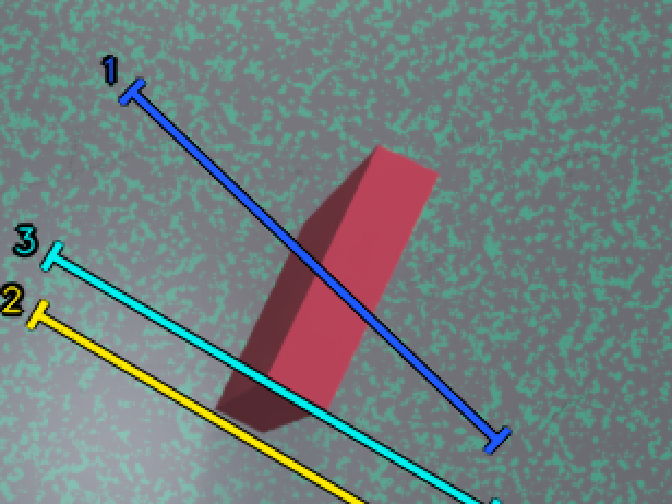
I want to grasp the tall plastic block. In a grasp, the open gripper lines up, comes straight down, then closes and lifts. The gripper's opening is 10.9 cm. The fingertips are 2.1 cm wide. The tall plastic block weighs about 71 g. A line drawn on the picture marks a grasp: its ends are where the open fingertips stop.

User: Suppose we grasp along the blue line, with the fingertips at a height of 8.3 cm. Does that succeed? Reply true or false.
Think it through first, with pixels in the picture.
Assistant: Open fingertips: (132, 91) and (497, 440)
Way in: clear.
The fingers overlap it by 2.1 cm from their tips.
Width at the pads: 2.1 cm
Once gripped, the pads press on it head-on.
Weight: about 71 g
Center of mass: (314, 304), 0.1 cm horizontally from the middle of where it's gripped
The pads can hold that.
Answer: true
